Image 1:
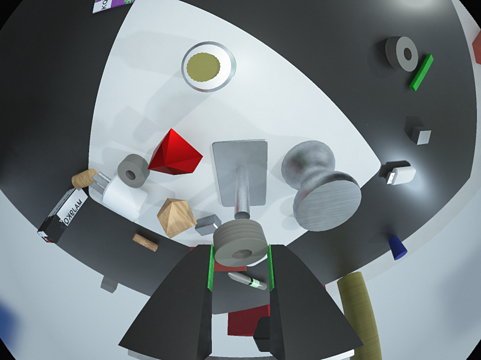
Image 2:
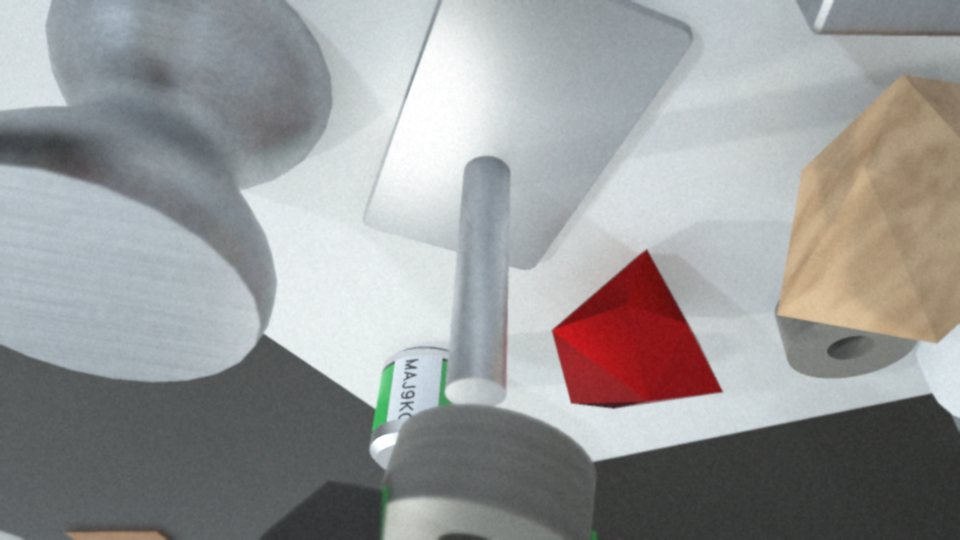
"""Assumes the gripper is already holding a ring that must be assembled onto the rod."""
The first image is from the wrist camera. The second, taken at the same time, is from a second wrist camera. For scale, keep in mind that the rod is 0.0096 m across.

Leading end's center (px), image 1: [238, 235]
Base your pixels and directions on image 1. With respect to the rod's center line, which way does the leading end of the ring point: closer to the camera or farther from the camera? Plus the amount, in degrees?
1° farther
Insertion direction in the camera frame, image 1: [0.01, -0.62, 0.79]
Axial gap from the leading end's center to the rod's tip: 11 mm
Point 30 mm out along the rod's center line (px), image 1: [242, 261]
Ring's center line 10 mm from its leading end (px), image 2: [480, 526]
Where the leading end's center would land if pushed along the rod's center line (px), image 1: [238, 220]
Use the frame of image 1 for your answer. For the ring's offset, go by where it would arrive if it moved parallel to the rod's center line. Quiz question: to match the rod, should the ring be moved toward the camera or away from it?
Toward it
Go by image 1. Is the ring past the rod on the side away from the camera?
Yes
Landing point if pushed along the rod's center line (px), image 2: [497, 389]
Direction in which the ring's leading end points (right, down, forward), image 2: [0.21, -0.71, 0.67]
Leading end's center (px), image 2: [495, 459]
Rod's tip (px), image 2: [475, 394]
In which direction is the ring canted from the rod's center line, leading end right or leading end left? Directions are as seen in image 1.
Left
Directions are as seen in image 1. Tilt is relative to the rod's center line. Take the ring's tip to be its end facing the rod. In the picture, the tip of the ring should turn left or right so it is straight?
right
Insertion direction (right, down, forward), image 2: [0.04, -0.77, 0.63]
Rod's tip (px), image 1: [242, 216]
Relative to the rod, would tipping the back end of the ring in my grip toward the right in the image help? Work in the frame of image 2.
Yes
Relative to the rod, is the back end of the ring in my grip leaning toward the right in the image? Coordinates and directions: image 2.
No
